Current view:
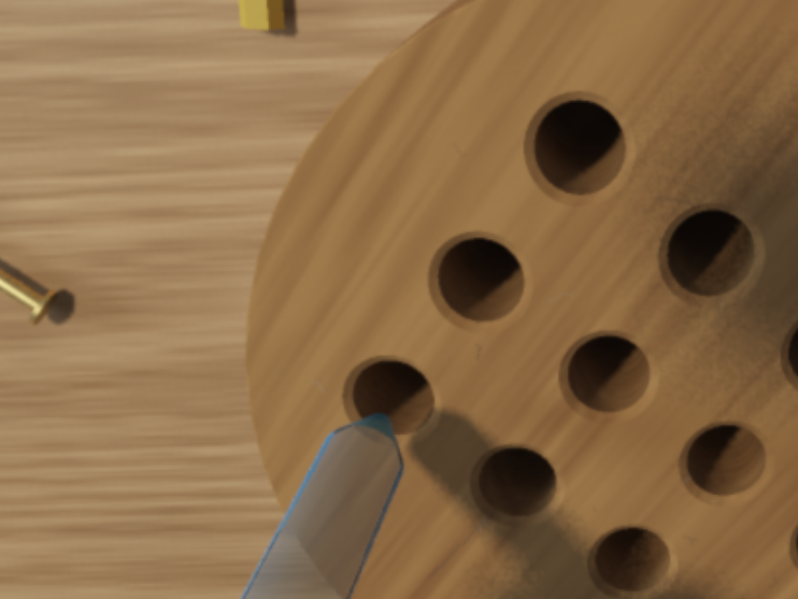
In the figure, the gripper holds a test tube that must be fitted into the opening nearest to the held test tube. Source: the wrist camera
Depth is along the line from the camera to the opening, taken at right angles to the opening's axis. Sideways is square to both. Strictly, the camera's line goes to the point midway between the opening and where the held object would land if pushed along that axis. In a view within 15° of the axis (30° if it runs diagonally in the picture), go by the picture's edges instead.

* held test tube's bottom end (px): [381, 421]
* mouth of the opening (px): [392, 401]
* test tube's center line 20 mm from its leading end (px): [348, 491]
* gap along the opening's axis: 9.9 mm
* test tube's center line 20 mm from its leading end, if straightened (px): [357, 478]
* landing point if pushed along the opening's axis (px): [391, 397]
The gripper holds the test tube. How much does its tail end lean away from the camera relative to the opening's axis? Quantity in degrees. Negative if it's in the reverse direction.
+8
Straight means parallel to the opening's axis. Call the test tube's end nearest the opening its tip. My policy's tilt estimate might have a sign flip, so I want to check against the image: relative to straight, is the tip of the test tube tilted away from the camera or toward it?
The tip is tilted toward the camera.
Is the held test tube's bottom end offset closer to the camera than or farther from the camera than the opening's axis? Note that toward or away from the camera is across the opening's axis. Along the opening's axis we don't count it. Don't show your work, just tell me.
closer
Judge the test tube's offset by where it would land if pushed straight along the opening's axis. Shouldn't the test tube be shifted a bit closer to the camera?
No
